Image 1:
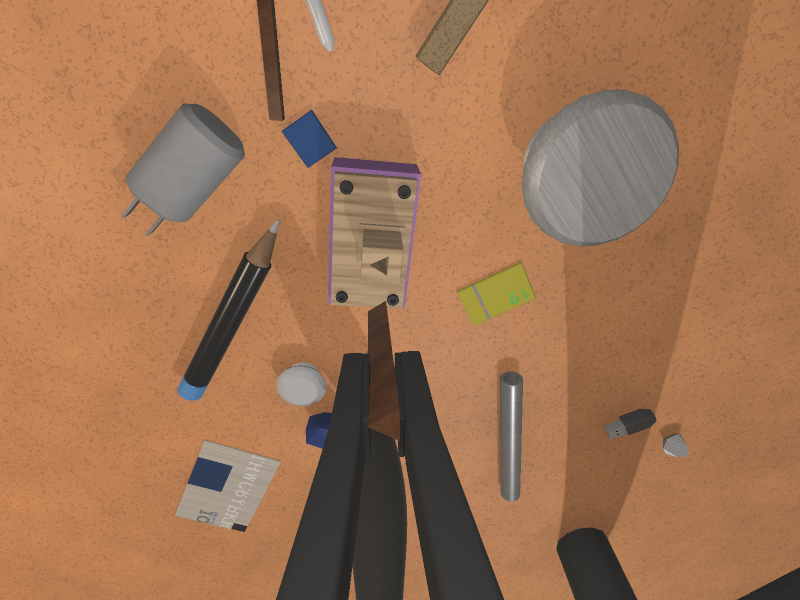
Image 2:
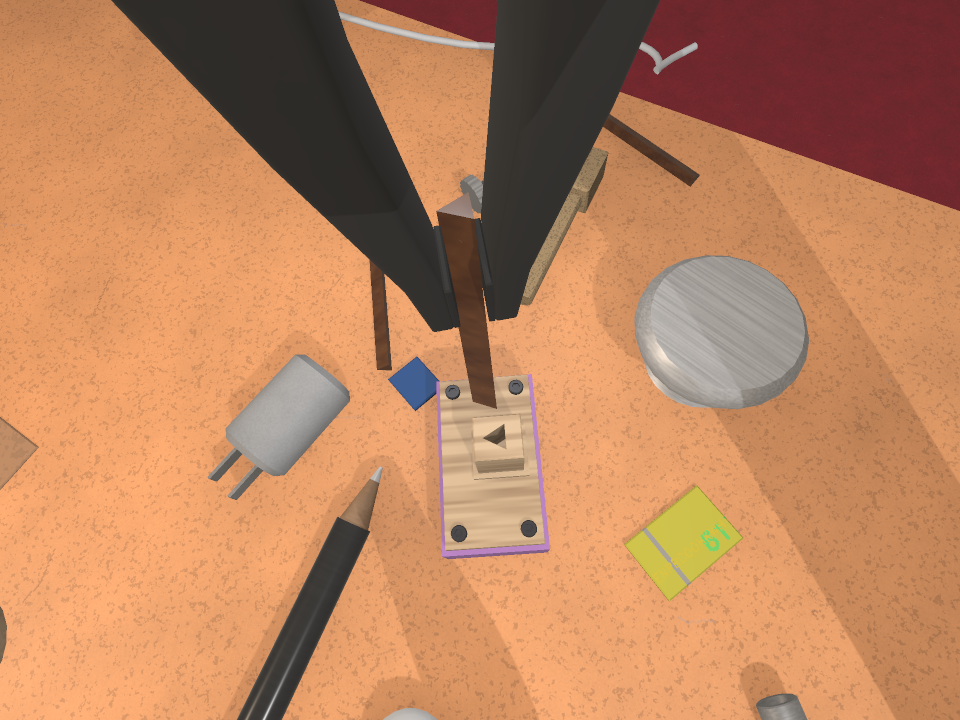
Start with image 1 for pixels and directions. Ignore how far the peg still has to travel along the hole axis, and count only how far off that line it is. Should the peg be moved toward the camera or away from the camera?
away from the camera
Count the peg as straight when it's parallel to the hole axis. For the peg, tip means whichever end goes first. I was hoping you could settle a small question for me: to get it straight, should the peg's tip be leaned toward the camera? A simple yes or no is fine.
Yes
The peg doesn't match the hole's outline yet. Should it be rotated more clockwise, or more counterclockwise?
It should be rotated more clockwise.
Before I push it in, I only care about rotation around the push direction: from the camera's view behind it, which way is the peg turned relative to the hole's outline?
Counterclockwise
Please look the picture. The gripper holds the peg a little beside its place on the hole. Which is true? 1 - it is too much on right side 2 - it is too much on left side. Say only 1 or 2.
2
